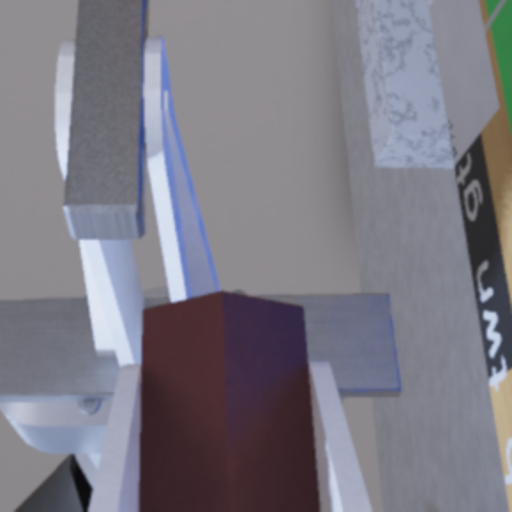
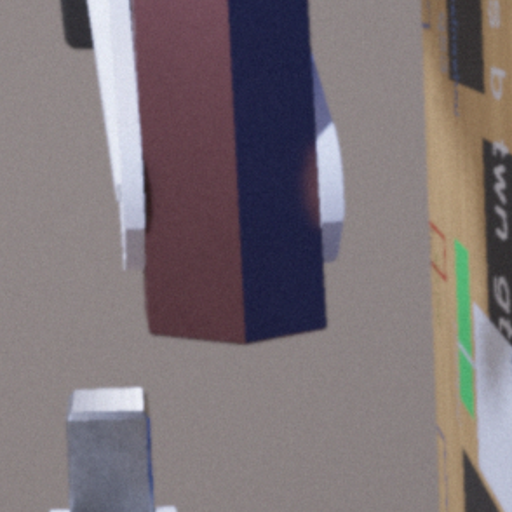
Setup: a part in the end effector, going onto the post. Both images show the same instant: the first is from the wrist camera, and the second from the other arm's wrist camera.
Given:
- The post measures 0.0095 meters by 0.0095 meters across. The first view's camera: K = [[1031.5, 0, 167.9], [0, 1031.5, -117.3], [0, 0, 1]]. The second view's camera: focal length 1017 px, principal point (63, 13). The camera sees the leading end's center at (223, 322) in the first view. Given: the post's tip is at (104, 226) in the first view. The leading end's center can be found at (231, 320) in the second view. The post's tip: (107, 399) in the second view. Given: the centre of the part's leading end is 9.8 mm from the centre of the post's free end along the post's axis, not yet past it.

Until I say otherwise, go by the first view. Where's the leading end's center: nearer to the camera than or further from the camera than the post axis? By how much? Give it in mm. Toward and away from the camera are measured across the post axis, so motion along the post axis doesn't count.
further, 4.6 mm

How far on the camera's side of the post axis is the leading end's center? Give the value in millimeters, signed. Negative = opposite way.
-4.6

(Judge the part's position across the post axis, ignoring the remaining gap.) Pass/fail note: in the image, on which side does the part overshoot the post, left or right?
Right

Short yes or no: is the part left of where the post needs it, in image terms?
No
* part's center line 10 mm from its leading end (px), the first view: (226, 412)
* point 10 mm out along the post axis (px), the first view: (101, 309)
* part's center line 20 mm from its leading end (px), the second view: (222, 140)
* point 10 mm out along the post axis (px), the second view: (104, 312)
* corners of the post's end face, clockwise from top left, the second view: (74, 390), (141, 388), (143, 409), (71, 411)
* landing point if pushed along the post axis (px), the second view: (236, 411)
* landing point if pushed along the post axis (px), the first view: (220, 242)

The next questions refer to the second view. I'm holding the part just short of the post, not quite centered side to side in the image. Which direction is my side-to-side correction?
Leftward.

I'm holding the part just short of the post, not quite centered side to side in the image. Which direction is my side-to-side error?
Rightward.

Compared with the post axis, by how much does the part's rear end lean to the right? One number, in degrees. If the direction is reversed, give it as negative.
0.0

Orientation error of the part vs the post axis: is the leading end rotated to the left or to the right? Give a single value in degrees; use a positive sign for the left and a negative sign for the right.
0.0
